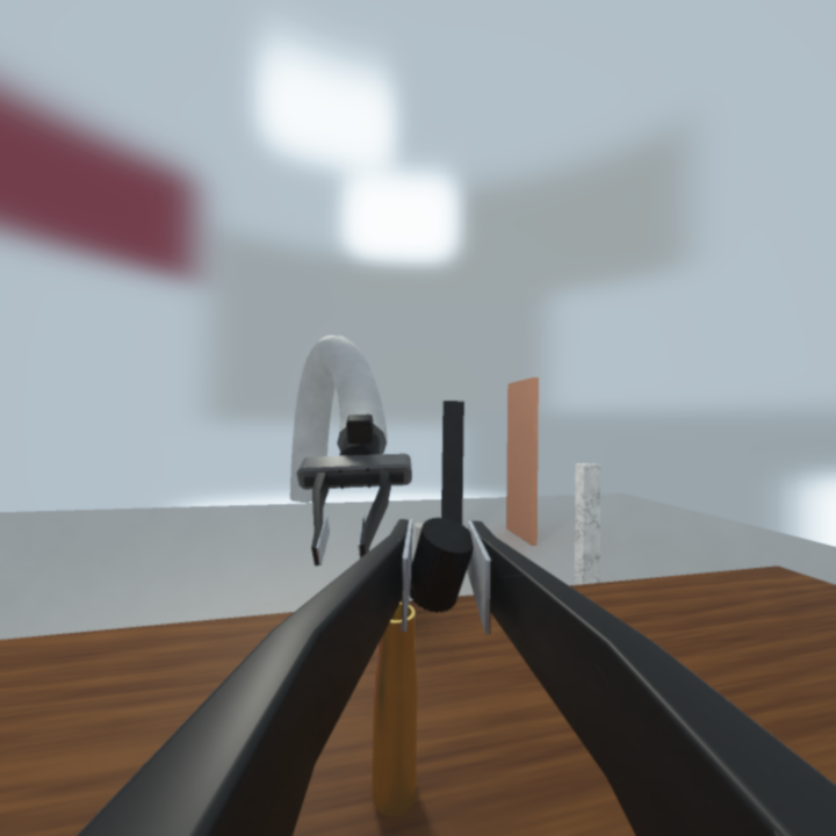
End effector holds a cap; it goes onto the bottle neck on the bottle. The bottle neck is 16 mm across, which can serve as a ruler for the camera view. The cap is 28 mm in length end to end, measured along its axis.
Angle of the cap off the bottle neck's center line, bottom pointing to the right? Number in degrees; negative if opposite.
-12
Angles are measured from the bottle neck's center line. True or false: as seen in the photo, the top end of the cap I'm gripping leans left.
False
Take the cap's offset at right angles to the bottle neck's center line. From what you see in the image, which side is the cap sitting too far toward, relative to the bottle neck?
The right
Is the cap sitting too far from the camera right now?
No
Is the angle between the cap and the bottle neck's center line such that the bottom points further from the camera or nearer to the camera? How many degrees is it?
Further, 17°
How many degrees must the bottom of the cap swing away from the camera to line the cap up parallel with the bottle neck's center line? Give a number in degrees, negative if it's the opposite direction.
-17
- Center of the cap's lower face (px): [431, 590]
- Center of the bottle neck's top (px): [397, 611]
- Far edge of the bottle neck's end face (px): [398, 602]
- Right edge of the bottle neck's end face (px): [415, 612]
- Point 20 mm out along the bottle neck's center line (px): [398, 566]
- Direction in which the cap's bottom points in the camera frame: [-0.23, 0.94, 0.26]
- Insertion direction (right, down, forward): [-0.02, 1.00, -0.02]
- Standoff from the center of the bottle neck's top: 14 mm
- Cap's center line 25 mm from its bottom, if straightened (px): [432, 530]
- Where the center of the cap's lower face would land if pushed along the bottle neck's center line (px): [431, 623]
